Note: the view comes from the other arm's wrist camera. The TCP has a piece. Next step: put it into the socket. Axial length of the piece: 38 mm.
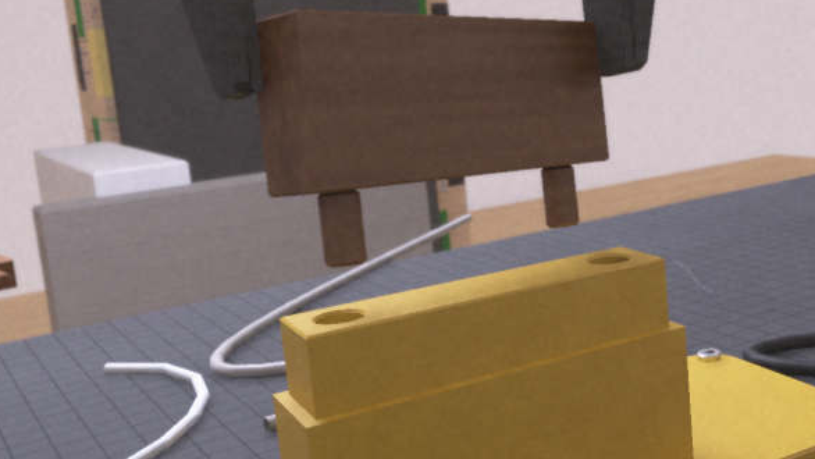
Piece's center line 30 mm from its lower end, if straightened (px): (448, 67)
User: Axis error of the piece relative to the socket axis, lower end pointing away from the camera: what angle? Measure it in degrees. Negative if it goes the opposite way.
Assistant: -7
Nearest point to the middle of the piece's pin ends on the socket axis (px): (481, 253)
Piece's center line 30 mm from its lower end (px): (447, 68)
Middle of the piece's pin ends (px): (466, 243)
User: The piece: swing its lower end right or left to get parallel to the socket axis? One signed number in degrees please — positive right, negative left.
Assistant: -1
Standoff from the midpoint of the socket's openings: 5 mm
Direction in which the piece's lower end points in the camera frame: [0.10, 0.99, 0.04]
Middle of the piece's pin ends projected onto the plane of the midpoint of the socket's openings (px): (469, 274)
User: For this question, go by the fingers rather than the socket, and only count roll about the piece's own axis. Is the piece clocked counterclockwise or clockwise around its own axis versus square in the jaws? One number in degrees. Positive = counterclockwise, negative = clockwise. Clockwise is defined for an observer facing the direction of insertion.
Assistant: 18
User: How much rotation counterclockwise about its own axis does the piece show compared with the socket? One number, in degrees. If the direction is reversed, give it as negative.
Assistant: 17
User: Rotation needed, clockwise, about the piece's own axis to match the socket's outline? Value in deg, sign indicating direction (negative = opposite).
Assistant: 17
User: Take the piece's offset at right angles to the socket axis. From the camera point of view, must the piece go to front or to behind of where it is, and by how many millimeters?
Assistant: To front, 9 mm
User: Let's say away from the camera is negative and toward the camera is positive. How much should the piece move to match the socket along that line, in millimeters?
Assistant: +9 mm
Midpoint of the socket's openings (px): (484, 285)
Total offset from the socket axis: 10 mm
